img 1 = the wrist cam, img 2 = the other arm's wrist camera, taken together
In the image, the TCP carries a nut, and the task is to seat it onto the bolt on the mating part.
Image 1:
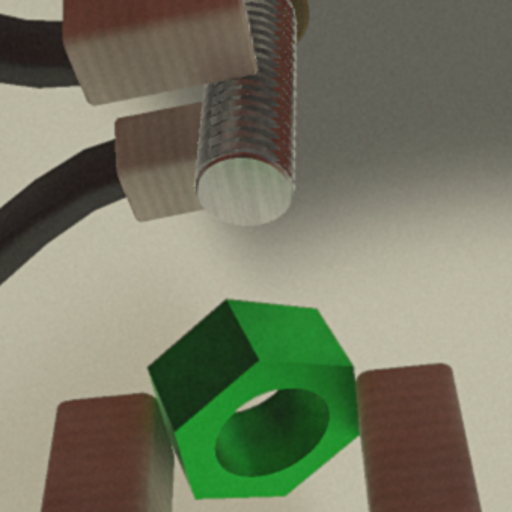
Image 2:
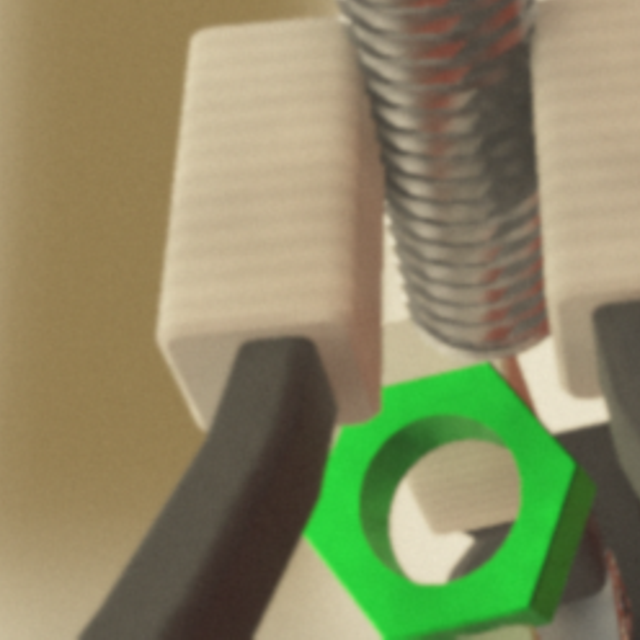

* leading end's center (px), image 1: (240, 370)
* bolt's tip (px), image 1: (244, 193)
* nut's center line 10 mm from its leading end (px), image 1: (272, 432)
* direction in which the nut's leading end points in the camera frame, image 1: [-0.43, -0.64, 0.63]
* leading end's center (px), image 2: (439, 496)
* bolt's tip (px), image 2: (491, 298)
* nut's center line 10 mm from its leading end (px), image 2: (465, 517)
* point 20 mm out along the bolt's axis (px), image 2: (521, 467)
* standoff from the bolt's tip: 21.2 mm
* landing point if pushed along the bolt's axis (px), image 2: (397, 318)
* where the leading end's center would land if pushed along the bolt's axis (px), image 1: (247, 232)

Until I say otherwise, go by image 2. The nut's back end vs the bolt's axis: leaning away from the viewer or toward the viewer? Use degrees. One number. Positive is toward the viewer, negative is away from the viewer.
-22.6

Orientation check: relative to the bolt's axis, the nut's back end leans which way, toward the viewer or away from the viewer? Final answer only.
away

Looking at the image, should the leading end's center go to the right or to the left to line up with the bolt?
right

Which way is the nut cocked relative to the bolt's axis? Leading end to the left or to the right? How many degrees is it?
left, 8.9°

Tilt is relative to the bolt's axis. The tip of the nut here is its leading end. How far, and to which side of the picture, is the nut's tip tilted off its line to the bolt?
8.9° to the left

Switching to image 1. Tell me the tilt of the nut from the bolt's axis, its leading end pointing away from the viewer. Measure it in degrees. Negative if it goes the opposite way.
11.3

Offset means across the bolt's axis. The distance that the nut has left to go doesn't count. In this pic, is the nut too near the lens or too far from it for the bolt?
Too far

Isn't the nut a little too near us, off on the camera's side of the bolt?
No

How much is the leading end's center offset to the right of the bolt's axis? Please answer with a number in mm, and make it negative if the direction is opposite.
0.6

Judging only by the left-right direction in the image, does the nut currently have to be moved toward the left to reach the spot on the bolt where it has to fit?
Yes
